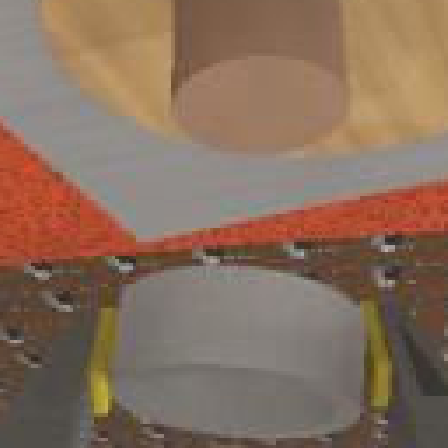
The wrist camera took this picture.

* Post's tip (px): (261, 108)
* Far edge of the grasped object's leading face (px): (246, 354)
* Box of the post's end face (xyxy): [172, 56, 350, 154]
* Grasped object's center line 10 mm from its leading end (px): (236, 383)
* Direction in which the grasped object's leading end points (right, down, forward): [0.08, -0.95, 0.29]
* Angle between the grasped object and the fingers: 41°
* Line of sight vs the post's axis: 56°
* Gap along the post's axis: 29.6 mm
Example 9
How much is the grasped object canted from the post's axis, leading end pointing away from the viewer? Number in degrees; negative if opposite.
-1
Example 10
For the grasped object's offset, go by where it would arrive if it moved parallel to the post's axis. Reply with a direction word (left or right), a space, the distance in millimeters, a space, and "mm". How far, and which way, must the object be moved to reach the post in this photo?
right 3.5 mm
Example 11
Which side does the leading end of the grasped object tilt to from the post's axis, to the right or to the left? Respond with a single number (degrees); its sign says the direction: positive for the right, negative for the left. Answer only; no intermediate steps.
7
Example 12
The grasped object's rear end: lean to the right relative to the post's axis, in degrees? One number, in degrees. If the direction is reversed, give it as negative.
-7
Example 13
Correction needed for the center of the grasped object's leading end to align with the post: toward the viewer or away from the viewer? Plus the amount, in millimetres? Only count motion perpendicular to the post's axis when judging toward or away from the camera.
Toward, 6.1 mm
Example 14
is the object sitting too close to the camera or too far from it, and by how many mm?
too far from the camera, 6.1 mm
